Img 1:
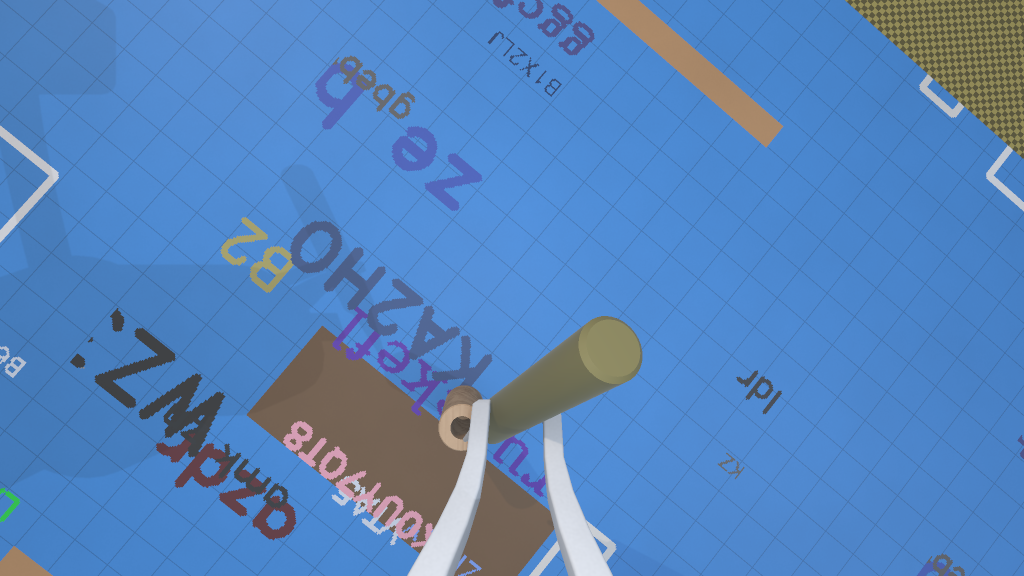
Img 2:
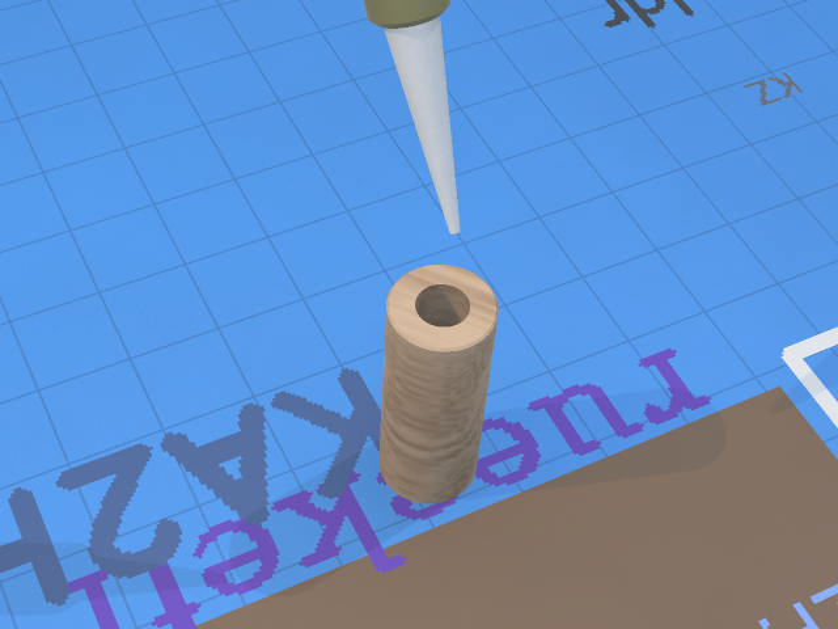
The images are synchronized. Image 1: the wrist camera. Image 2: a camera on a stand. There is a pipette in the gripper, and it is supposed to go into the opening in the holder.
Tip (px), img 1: [465, 439]
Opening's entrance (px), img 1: [461, 427]
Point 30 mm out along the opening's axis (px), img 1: [459, 449]
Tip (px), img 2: [454, 231]
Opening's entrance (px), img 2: [442, 305]
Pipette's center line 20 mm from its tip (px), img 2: [429, 109]
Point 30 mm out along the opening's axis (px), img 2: [455, 173]
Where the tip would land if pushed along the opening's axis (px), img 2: [448, 299]
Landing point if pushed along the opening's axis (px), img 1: [465, 428]
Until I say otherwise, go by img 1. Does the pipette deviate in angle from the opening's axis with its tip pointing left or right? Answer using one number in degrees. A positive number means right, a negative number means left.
-14
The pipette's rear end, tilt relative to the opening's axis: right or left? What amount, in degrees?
14 degrees right
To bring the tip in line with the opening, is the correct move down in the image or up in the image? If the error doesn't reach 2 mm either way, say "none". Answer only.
none
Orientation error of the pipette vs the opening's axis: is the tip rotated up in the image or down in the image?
Down
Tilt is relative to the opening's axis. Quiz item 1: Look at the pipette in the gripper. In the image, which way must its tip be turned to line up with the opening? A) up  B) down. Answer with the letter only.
A
